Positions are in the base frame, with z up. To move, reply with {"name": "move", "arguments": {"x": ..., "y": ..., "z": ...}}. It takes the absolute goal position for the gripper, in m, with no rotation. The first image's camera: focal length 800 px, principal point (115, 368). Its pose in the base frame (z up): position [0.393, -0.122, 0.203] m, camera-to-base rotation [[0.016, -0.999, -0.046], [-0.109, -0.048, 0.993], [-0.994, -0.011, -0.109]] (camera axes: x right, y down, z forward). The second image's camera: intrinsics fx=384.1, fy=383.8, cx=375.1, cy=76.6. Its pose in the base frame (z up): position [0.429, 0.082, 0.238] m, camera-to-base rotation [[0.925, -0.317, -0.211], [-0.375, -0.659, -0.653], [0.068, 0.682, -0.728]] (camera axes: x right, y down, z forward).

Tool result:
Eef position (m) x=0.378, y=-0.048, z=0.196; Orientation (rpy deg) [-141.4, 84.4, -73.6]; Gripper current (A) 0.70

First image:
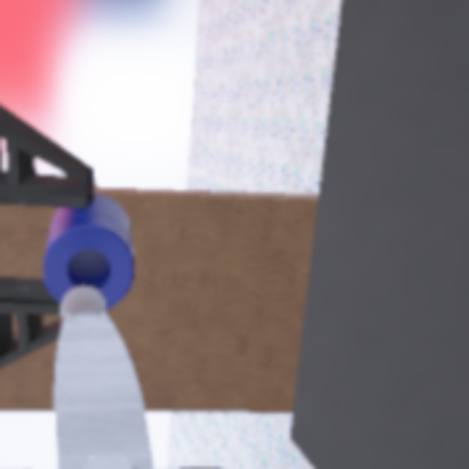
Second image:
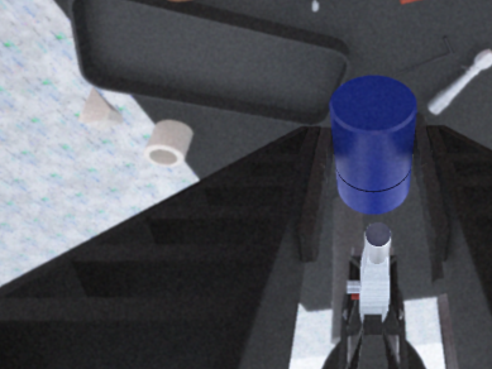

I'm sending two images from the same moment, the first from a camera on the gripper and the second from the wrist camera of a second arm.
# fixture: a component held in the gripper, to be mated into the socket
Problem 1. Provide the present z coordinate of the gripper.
0.196

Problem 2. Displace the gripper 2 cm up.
{"name": "move", "arguments": {"x": 0.378, "y": -0.048, "z": 0.216}}

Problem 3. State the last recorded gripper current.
0.70 A
